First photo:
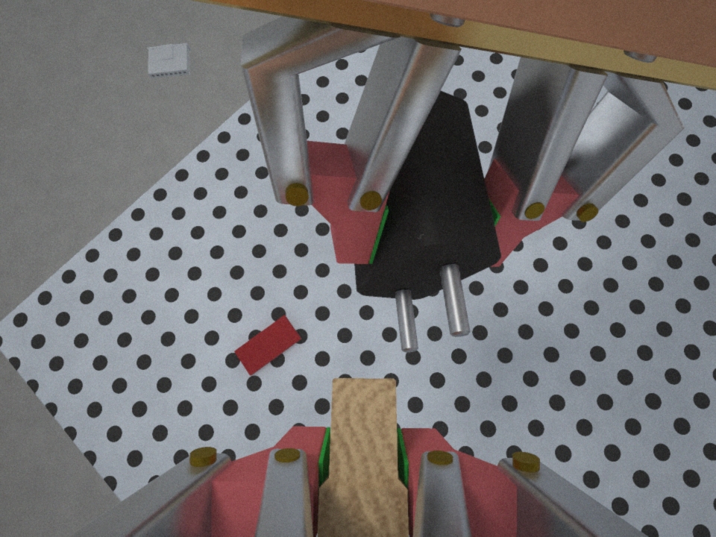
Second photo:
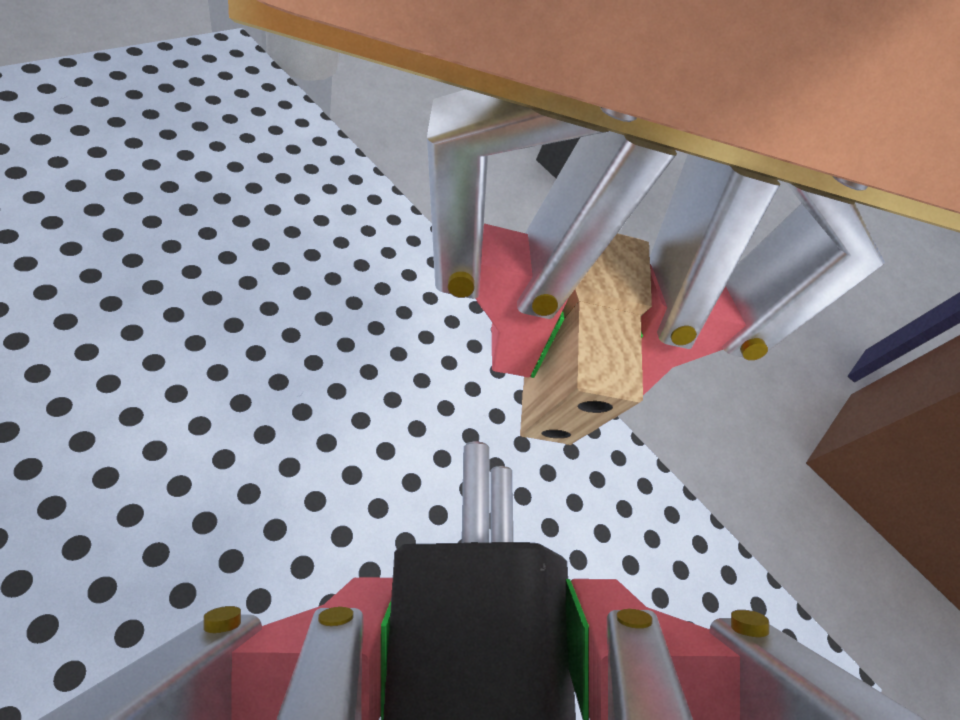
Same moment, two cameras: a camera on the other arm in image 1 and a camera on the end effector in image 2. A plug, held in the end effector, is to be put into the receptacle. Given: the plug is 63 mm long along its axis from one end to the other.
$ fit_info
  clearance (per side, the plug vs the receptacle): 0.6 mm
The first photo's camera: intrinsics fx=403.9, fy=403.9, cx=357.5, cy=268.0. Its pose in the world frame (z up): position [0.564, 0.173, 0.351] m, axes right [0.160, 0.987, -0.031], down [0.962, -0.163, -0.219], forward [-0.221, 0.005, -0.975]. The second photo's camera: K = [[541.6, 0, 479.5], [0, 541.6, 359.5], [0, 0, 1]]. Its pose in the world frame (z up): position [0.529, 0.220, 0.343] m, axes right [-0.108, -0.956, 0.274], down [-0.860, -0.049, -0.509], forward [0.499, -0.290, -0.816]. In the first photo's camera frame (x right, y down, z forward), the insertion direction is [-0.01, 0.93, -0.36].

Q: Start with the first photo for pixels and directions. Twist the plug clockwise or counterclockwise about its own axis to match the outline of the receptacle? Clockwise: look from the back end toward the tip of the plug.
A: clockwise
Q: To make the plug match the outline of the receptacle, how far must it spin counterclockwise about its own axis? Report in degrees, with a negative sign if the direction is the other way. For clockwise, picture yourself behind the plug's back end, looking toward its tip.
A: -29
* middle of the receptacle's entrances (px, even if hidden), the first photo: [364, 385]
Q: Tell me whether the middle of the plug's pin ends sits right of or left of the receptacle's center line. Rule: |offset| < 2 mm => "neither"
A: right
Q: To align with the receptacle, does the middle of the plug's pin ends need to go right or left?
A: left
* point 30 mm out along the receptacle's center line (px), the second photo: [569, 585]
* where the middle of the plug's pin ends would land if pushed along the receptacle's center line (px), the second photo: [494, 407]
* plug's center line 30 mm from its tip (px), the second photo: [490, 640]
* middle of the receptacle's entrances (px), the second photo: [574, 421]
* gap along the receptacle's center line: 10 mm
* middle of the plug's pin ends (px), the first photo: [433, 343]
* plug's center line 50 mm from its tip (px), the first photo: [407, 166]
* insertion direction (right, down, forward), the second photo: [0.10, -0.90, 0.41]
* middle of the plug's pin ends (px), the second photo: [489, 457]
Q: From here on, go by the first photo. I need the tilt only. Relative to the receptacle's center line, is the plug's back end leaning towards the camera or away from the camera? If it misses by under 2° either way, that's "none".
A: none
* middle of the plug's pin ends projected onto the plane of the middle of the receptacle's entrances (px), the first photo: [435, 386]
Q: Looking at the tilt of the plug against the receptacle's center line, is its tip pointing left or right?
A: right
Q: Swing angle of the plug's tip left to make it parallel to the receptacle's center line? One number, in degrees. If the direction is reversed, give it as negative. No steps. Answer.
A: +5
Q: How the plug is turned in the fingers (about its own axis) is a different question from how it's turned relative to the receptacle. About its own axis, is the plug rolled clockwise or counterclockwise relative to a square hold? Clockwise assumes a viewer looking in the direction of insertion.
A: counterclockwise
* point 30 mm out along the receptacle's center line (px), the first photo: [365, 264]
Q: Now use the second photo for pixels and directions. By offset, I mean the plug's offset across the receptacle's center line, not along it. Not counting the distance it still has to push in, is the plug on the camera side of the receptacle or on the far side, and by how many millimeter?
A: On the camera side, 5 mm.
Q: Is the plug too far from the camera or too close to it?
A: Too close to the camera, by 5 mm.
